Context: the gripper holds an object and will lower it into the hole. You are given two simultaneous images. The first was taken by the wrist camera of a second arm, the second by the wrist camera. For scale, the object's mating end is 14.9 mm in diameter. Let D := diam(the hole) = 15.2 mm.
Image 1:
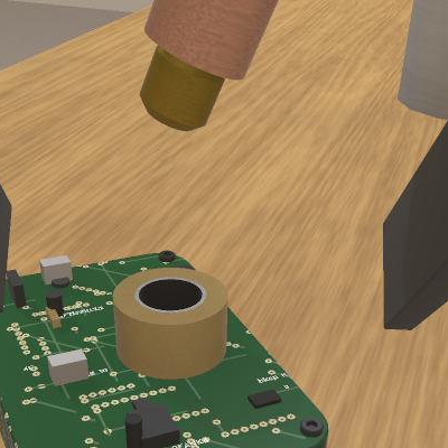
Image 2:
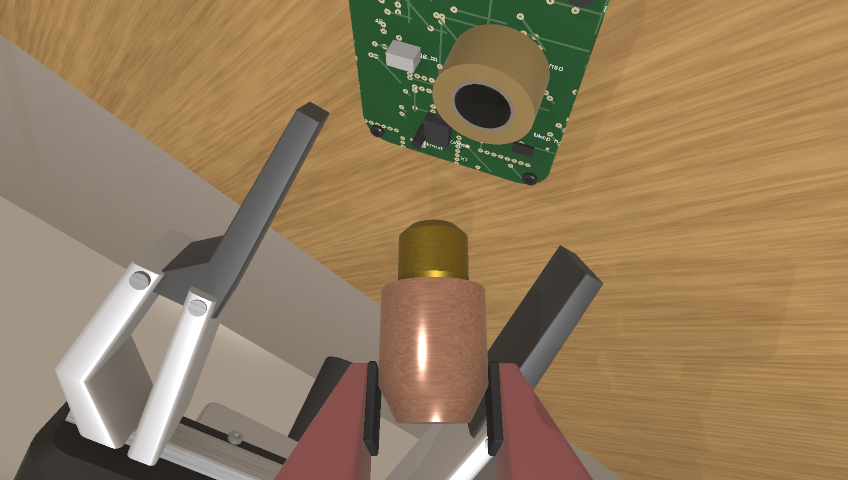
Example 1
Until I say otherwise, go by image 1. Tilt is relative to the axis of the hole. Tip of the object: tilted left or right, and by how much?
Left by 23°
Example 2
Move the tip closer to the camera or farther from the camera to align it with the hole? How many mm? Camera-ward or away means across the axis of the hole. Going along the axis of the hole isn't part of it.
Closer, 3.2 mm
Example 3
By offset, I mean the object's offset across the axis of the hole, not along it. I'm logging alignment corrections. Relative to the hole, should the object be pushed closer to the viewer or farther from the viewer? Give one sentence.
It should be pushed closer to the viewer.
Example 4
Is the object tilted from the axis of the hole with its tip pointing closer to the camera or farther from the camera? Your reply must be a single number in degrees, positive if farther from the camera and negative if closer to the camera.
2
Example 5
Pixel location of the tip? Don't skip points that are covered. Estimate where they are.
(169, 118)
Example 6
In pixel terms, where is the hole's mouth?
(170, 294)
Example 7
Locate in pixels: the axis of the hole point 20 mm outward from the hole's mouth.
(169, 215)
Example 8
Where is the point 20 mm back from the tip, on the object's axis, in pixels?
(207, 21)
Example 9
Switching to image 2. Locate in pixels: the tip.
(433, 228)
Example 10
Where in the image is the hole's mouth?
(482, 107)
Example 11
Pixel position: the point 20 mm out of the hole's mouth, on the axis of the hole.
(456, 165)
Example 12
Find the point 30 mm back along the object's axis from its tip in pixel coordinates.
(433, 369)
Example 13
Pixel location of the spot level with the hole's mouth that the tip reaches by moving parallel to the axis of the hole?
(489, 100)
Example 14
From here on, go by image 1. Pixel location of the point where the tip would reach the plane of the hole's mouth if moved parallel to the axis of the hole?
(172, 287)
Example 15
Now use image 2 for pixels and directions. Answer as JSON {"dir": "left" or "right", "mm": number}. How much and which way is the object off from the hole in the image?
{"dir": "right", "mm": 1.0}
